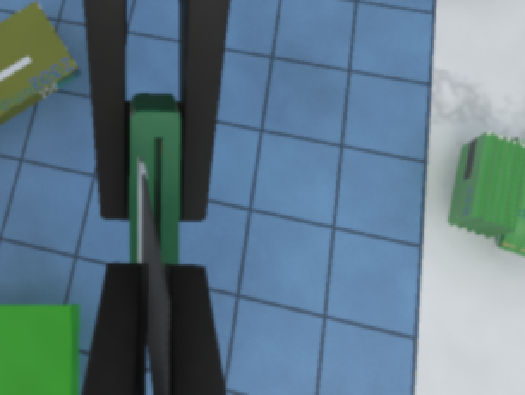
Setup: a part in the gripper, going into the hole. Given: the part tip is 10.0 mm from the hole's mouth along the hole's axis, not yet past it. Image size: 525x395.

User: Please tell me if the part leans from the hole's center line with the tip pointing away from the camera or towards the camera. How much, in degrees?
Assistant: Towards, 1°
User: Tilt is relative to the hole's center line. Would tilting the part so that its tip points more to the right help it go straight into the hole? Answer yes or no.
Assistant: yes
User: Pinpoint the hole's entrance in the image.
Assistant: [157, 198]
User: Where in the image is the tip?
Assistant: [140, 217]
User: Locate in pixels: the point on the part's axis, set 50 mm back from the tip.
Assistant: [164, 378]
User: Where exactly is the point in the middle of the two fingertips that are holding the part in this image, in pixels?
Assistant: [155, 269]
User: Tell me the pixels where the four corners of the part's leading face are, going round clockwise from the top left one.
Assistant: [138, 157], [142, 157], [142, 277], [138, 277]
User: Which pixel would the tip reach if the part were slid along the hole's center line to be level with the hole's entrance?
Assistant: [139, 198]
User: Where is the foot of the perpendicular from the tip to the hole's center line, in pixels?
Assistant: [159, 217]
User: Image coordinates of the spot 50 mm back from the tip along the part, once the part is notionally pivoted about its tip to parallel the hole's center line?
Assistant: [144, 374]
